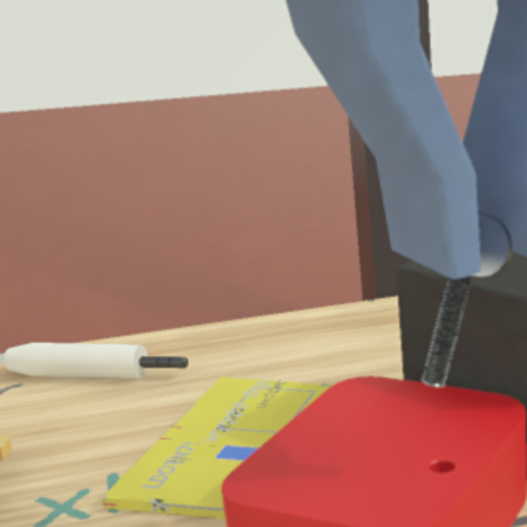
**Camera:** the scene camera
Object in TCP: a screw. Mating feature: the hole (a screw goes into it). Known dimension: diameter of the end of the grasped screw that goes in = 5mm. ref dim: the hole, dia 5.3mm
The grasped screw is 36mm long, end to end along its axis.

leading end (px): (432, 383)
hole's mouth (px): (442, 466)
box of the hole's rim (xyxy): [429, 459, 455, 472]
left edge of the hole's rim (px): (429, 466)
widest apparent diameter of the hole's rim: 25 px
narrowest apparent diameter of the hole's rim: 13 px
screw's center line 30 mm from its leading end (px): (470, 241)
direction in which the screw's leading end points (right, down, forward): [-0.27, 0.94, 0.19]
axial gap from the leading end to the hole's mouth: 19.8 mm
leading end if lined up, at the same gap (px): (438, 381)
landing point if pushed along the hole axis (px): (437, 467)
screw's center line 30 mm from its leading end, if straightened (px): (425, 243)

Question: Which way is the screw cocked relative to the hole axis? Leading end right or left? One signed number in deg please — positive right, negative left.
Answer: -17

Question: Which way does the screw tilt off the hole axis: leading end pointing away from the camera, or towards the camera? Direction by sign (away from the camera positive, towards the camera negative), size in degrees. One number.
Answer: -10

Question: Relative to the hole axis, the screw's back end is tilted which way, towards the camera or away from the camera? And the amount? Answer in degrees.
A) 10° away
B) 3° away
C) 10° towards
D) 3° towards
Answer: A
